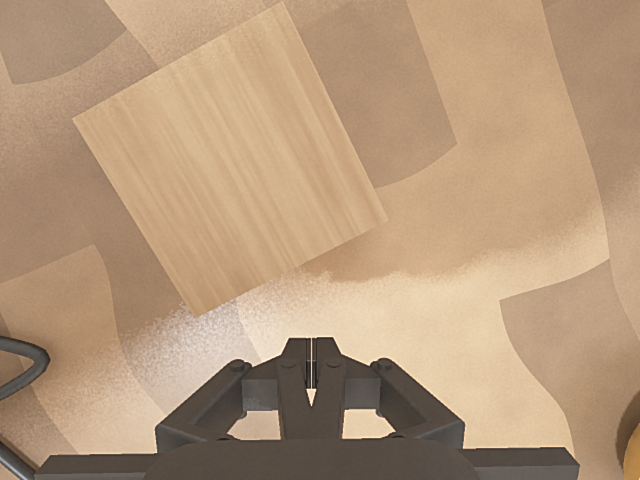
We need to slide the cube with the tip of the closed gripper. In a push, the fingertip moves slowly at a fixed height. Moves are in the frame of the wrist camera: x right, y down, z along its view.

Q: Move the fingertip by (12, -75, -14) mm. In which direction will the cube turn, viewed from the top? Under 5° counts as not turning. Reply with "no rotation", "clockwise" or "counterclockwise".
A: counterclockwise

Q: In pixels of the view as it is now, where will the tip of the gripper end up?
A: (348, 125)

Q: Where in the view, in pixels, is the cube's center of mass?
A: (252, 170)

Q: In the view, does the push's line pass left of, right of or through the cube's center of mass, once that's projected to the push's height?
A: Right of it

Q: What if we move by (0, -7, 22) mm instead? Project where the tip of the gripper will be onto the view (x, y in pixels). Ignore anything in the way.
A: (312, 316)

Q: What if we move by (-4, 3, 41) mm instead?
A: (304, 331)
